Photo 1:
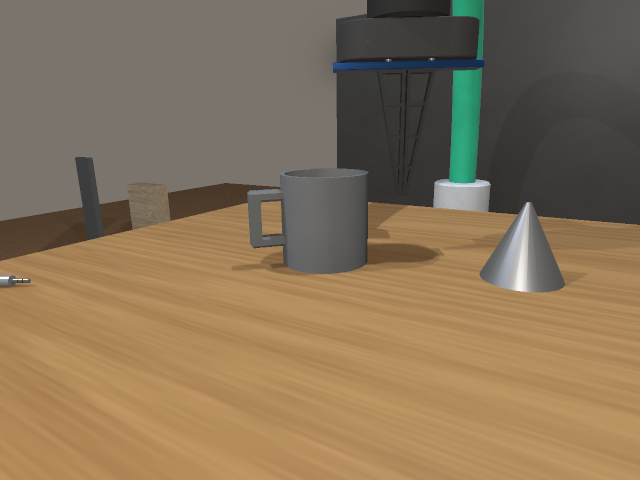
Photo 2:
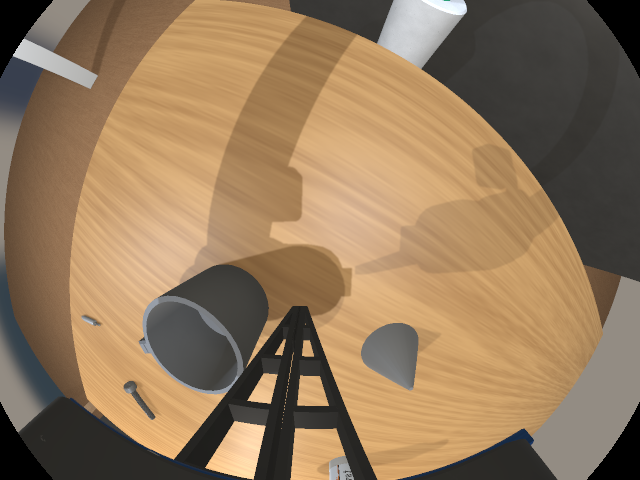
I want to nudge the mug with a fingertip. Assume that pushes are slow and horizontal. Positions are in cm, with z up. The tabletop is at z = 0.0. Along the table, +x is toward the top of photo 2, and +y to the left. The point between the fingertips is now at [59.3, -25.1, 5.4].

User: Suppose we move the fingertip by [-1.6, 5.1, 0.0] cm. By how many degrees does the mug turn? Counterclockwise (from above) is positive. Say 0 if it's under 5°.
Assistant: 0
